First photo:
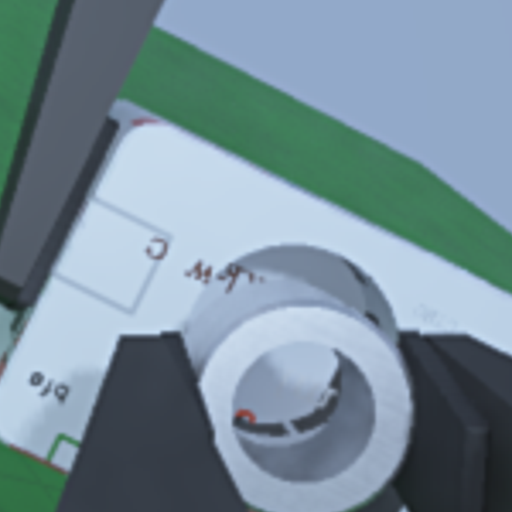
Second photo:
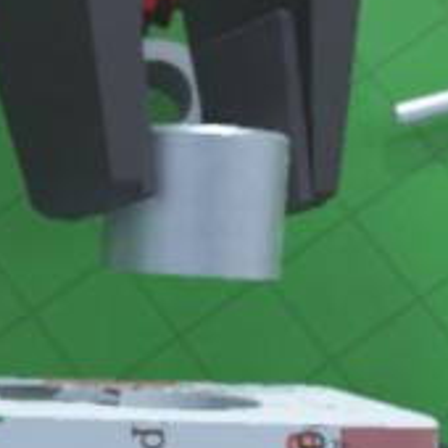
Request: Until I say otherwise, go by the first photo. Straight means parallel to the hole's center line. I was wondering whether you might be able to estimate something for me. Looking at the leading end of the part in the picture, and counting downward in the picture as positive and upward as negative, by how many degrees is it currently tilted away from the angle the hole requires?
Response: +3°

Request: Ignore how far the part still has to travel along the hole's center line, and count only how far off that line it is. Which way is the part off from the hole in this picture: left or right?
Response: left

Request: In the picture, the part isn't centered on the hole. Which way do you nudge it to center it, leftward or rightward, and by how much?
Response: Rightward, 4 mm
